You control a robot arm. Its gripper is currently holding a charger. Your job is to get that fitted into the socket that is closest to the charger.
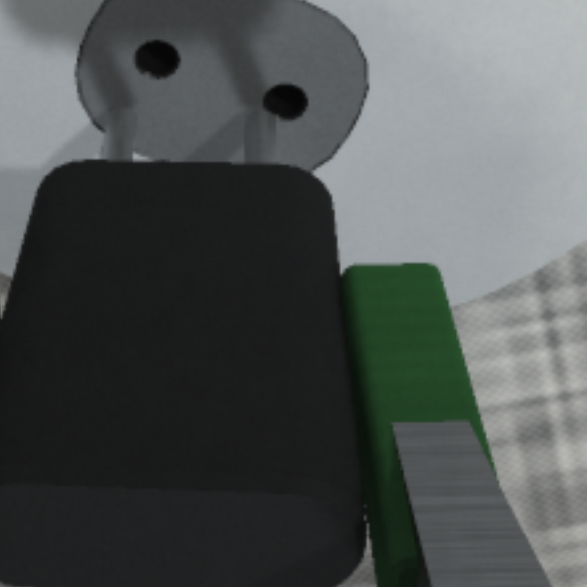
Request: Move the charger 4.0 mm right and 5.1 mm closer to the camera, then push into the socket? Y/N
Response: No. Turn the charger 21.9° clockwise, as seen from its tail end. Then make that move, and slide it straight in.
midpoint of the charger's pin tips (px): (191, 119)
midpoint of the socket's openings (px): (221, 81)
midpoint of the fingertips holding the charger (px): (170, 307)
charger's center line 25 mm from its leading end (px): (179, 262)
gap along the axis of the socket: 1.7 mm
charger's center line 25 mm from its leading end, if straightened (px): (186, 264)
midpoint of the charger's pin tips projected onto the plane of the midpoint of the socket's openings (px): (192, 111)
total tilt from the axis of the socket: 2.0°
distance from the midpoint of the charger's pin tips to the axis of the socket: 6.5 mm
